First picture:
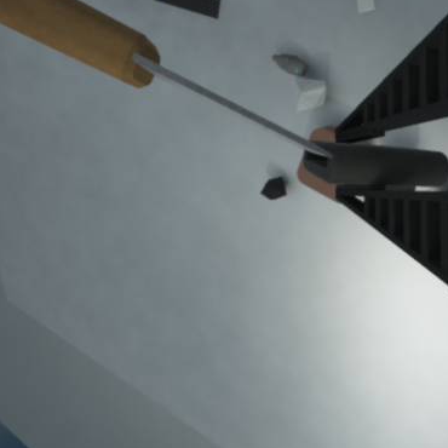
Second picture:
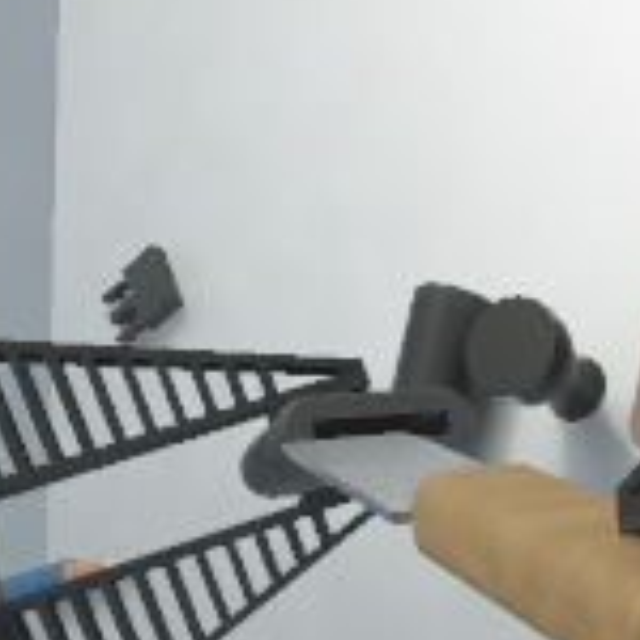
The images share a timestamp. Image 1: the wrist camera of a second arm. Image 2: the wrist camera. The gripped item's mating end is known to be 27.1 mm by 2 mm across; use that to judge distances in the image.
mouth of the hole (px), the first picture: (315, 157)
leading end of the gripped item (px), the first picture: (321, 153)
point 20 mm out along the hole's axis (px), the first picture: (264, 154)
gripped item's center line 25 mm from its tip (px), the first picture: (258, 122)
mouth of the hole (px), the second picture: (383, 427)
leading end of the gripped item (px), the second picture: (343, 440)
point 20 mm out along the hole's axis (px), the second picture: (415, 404)
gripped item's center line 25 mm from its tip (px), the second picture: (388, 464)
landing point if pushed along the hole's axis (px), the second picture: (342, 440)
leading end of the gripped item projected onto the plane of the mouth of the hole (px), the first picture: (323, 153)

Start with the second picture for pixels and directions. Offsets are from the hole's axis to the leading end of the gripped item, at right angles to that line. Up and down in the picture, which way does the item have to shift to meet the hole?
Up

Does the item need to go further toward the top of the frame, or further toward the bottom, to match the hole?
Further toward the top

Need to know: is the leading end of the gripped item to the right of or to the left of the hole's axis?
left

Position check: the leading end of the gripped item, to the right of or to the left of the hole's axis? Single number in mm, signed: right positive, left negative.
-8.7

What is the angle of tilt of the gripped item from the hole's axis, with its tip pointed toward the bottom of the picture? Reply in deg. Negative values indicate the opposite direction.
-21

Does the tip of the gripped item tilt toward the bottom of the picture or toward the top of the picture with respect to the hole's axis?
up

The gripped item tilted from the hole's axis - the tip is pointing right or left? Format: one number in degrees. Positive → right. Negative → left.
-5

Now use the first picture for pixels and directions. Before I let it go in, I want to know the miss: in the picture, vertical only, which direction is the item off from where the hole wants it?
Up
